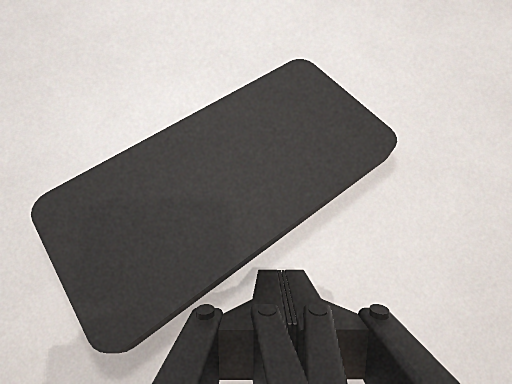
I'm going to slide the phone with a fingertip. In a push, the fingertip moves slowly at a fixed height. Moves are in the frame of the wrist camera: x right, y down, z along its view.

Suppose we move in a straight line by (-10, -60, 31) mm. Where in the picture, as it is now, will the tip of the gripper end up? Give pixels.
(253, 130)

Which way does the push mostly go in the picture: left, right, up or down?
up

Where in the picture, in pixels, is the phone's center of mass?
(227, 175)

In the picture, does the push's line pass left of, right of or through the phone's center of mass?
Right of it

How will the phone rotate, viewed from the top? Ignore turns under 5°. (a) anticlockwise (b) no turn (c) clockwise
a
